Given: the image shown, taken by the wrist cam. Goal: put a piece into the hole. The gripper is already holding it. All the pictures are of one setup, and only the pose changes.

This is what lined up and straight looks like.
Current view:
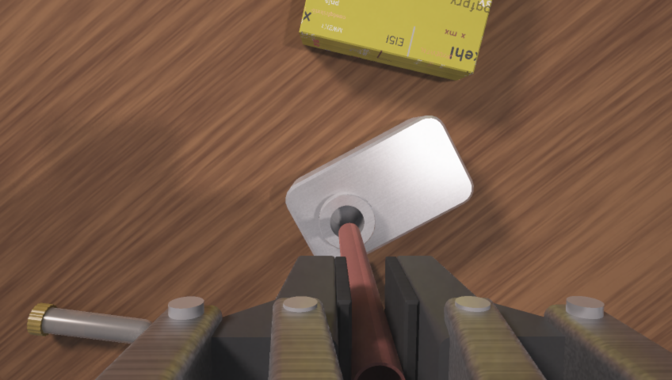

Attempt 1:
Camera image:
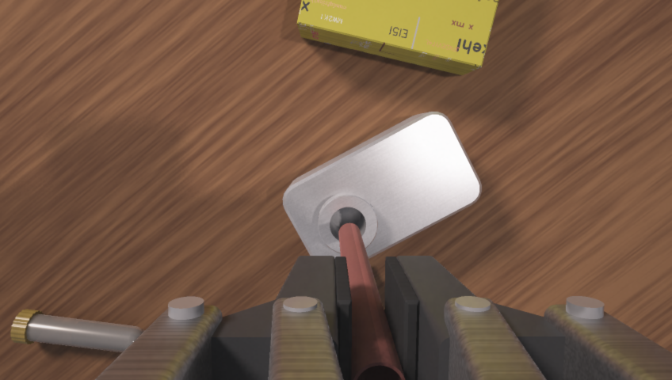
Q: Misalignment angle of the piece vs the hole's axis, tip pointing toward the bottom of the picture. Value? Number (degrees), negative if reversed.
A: 0

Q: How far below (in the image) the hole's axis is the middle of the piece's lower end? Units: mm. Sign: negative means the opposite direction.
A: +1.2

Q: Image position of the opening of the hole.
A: (347, 225)

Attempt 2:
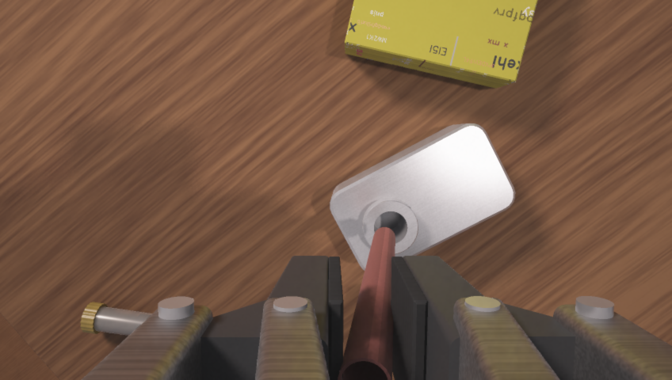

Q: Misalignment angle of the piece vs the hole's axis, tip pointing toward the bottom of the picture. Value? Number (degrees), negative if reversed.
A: +1

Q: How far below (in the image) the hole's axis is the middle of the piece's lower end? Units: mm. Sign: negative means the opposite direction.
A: -1.7

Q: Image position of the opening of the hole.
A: (390, 227)

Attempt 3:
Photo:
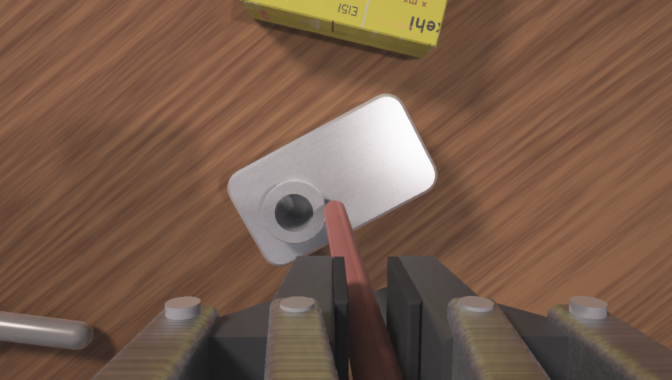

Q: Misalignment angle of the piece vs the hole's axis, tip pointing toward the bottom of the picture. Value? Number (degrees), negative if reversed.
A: -6

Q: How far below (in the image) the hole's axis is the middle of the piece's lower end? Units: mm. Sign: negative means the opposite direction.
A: -1.1

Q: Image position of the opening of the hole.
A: (294, 212)

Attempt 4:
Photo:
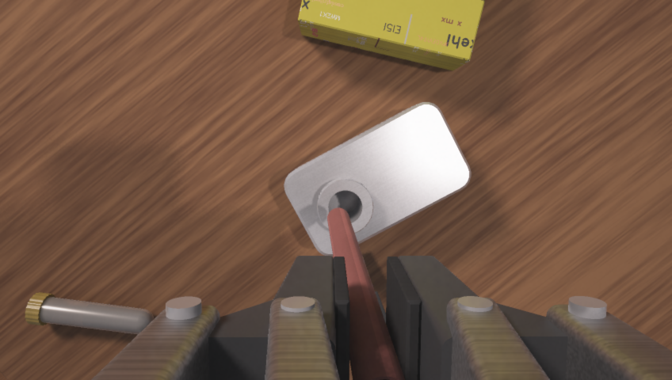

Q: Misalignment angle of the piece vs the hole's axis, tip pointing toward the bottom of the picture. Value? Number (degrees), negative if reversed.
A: -6

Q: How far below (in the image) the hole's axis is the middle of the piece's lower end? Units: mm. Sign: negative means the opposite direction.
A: +0.9

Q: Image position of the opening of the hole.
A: (345, 207)

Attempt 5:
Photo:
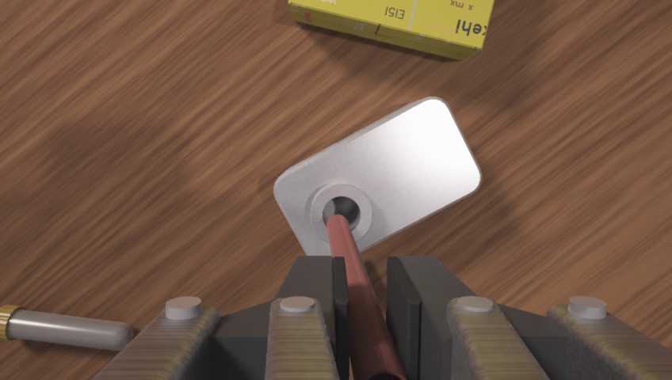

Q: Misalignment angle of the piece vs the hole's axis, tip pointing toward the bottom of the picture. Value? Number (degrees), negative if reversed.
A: -2

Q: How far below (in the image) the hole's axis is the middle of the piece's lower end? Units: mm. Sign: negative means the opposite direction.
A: +3.4

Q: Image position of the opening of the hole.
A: (341, 215)

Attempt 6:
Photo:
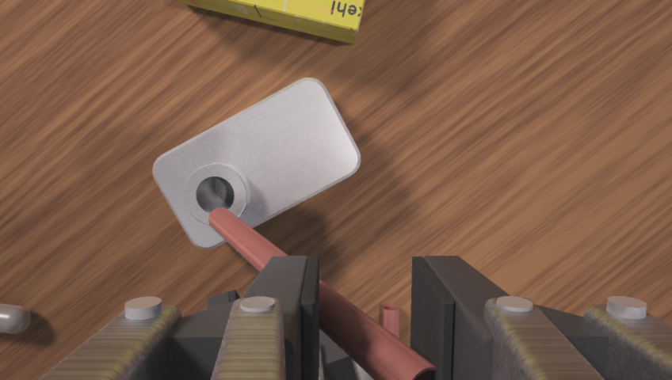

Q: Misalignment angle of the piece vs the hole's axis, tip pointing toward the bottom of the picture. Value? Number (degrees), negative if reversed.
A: -6

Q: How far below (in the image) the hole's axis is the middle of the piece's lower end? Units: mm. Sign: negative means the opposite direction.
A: +6.3

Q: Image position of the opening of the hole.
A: (215, 195)

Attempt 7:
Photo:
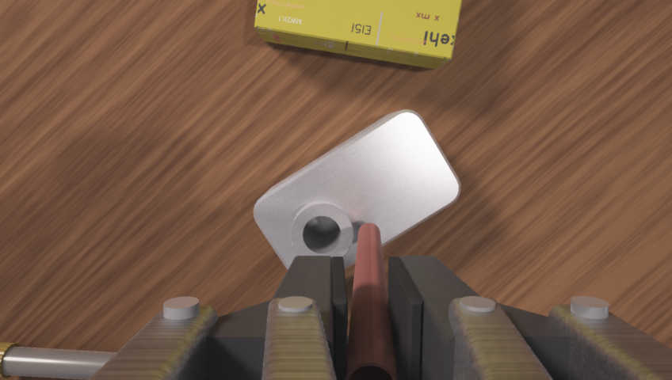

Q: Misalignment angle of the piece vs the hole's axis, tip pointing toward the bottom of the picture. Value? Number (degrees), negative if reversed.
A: 0

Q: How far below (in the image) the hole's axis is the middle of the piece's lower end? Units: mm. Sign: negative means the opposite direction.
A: -0.9

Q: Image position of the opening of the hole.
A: (321, 234)
